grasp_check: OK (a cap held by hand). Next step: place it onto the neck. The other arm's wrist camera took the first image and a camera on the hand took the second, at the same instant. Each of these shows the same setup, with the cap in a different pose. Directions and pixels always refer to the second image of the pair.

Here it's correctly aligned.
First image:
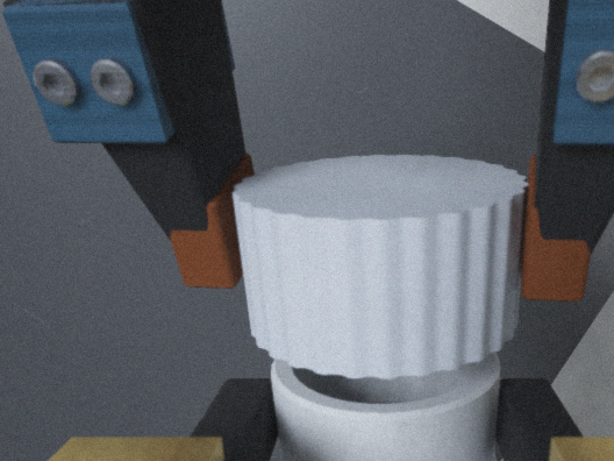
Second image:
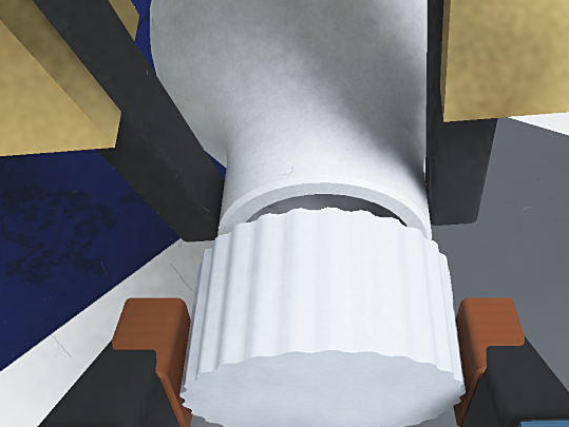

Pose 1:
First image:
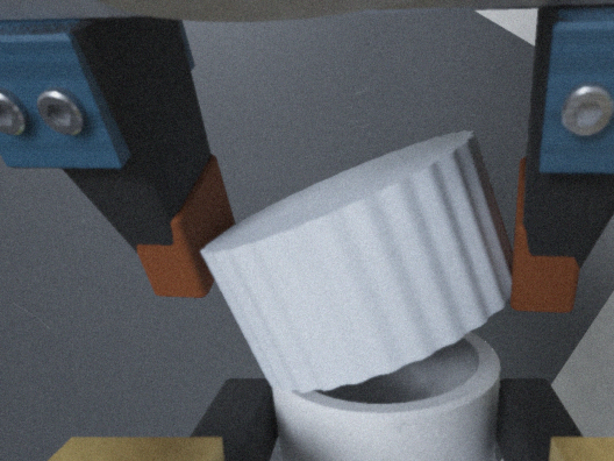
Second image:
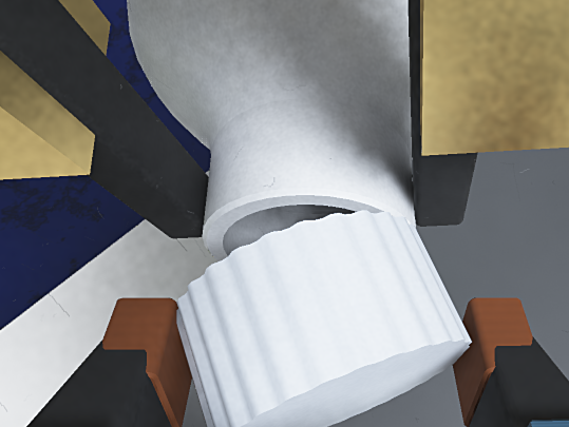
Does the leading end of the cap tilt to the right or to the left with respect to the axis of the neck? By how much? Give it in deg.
21° left
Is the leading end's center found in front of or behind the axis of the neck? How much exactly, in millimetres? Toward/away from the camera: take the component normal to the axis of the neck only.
2.7 mm in front
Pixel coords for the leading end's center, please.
x=303, y=283
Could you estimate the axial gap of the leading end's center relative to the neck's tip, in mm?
8.6

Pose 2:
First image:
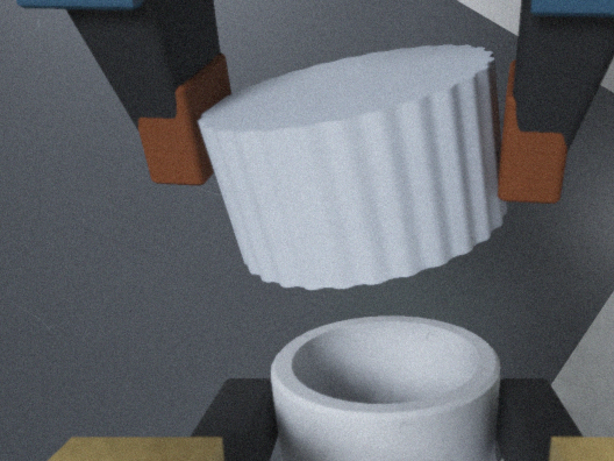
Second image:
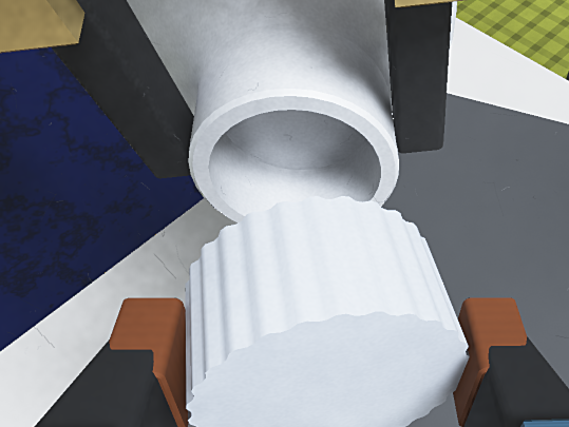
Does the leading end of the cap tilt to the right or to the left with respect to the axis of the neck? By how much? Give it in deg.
8° left
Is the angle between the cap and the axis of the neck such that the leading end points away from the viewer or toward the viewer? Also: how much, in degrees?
8° away
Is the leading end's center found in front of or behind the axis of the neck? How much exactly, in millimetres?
7.1 mm behind
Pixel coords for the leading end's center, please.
x=314, y=288
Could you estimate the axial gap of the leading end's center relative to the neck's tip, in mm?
22.3
